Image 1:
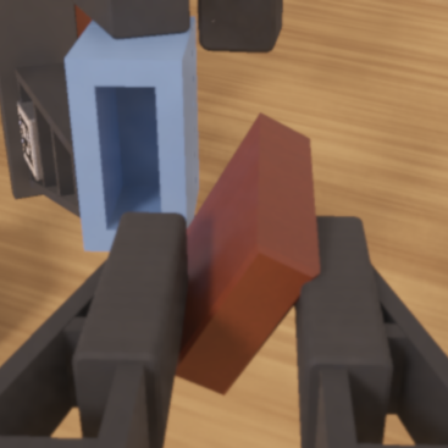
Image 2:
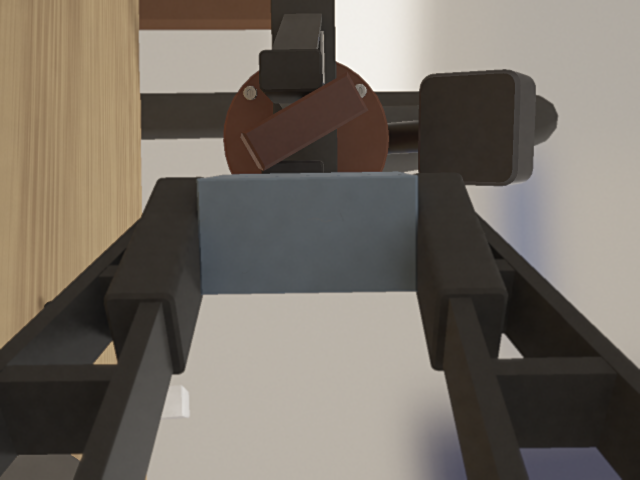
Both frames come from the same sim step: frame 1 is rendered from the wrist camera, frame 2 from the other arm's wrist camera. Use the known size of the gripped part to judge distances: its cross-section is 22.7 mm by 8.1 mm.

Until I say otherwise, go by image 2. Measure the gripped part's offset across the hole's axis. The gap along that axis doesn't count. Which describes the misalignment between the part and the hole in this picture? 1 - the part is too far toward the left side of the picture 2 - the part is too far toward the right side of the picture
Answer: 1

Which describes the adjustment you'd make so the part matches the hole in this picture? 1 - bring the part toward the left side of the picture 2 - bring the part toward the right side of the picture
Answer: 2

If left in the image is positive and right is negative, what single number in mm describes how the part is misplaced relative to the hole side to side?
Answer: +1.1 mm

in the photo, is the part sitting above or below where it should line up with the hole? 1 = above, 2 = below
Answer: 1

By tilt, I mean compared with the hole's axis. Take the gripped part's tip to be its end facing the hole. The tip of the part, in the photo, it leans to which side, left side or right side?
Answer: right
